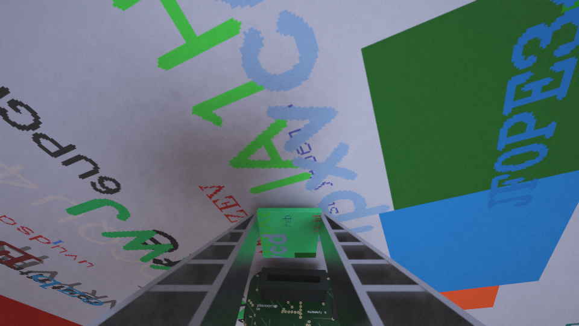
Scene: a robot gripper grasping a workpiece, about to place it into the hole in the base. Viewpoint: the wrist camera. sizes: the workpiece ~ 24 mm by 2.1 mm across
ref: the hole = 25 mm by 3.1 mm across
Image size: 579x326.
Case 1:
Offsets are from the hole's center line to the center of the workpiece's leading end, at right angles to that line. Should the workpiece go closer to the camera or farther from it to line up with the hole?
Closer
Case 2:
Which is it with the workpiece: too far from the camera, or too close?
Too far from the camera, 5.5 mm.
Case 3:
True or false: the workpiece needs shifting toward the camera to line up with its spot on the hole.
True
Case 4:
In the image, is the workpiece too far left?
Yes
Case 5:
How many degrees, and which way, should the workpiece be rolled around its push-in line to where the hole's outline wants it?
2° clockwise.
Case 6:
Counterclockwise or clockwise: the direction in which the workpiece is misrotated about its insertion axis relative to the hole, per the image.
counterclockwise
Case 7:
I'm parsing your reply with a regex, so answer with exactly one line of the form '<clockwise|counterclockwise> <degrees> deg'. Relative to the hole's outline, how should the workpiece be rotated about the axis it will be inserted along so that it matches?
clockwise 2 deg
